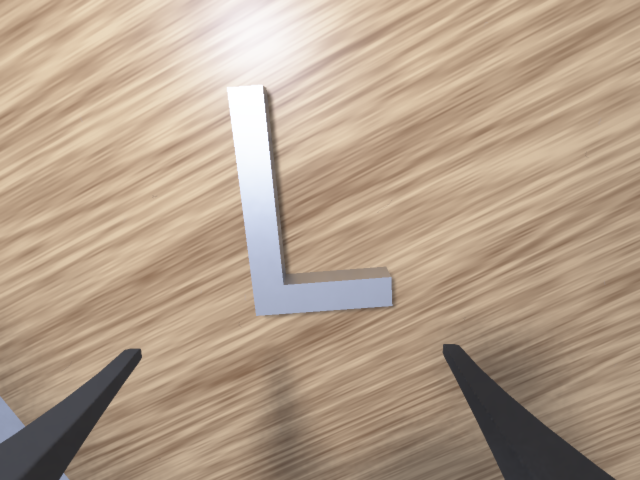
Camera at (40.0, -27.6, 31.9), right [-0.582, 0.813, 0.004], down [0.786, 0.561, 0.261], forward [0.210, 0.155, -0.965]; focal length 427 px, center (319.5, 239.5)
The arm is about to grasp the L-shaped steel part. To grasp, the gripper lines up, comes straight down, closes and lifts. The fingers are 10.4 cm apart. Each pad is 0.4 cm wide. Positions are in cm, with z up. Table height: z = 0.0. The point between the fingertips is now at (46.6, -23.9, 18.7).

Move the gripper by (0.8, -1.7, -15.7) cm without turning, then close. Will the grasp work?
No.

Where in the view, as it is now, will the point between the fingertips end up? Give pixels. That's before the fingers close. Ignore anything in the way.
(277, 231)

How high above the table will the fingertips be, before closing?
3.0 cm

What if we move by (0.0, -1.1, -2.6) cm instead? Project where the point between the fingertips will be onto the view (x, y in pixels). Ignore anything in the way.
(273, 303)

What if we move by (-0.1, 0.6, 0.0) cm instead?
(306, 357)

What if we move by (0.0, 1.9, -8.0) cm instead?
(330, 292)

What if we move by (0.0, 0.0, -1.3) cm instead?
(294, 333)

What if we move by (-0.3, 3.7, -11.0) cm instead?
(356, 287)

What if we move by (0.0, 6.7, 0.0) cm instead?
(442, 445)

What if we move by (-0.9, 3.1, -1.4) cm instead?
(375, 356)

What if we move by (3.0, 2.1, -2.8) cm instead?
(296, 394)
